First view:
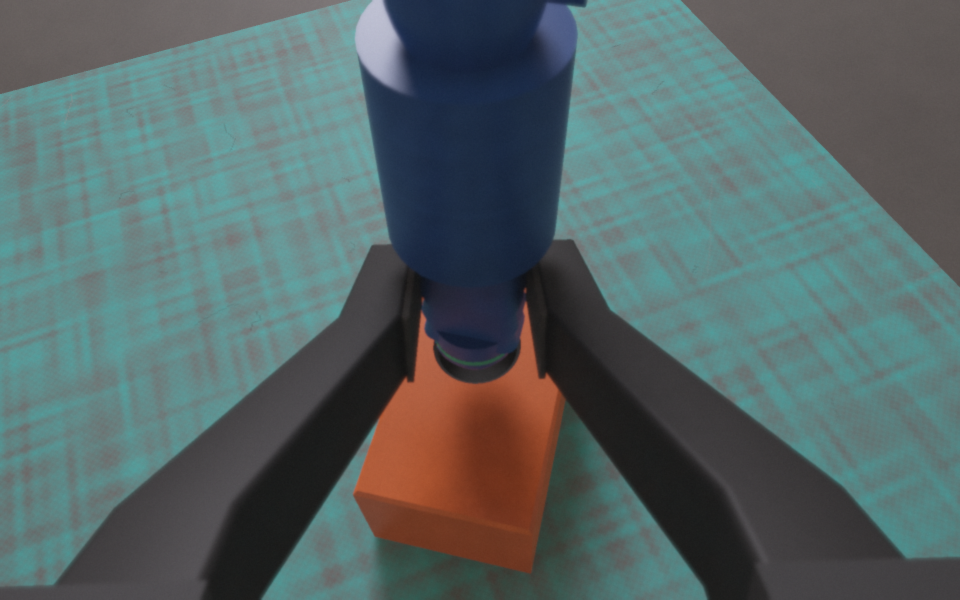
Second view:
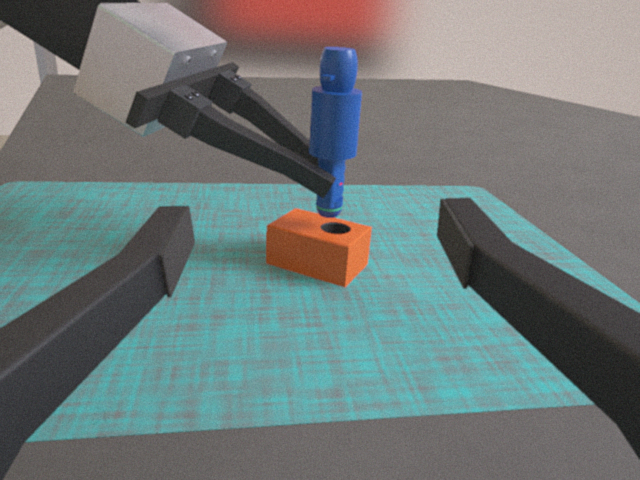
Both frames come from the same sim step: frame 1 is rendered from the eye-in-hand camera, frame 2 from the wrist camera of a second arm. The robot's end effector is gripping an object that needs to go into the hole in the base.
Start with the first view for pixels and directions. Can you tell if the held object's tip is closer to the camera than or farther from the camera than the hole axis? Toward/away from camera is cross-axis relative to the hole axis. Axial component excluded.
closer

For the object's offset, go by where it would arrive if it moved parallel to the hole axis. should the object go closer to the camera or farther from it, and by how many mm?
farther from the camera, 5 mm

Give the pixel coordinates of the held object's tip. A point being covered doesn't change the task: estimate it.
(475, 343)

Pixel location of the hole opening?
(477, 344)

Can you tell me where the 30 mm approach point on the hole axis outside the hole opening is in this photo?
(468, 258)

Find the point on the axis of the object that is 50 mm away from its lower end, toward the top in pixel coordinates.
(470, 163)

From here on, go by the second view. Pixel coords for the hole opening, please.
(335, 228)

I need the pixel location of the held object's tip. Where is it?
(328, 213)

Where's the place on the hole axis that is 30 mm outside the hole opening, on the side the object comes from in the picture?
(339, 180)

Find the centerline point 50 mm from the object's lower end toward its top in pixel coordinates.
(334, 131)

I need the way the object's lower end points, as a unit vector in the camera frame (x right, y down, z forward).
[-0.05, 0.89, 0.45]

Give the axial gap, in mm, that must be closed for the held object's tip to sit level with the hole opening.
8 mm

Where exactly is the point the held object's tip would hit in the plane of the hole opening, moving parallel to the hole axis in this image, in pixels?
(327, 226)

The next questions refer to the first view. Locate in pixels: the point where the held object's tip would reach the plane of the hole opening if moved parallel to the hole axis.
(477, 364)
